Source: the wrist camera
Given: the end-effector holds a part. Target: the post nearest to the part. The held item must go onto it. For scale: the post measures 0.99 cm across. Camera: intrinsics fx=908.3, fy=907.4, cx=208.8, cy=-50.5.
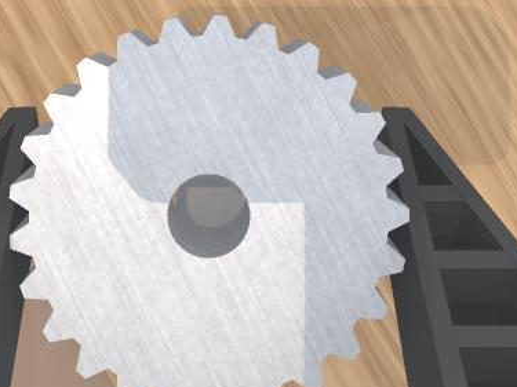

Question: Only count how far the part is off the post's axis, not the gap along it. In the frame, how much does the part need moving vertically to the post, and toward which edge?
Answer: 3.5 mm, toward the bottom edge

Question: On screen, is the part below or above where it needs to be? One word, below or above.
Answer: above
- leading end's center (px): [208, 191]
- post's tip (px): [209, 214]
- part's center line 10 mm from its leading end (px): [208, 208]
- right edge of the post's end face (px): [245, 214]
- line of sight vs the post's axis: 13°
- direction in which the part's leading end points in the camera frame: [0.00, 0.06, 1.00]
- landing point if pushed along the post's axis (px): [208, 188]
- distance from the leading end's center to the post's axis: 3.5 mm
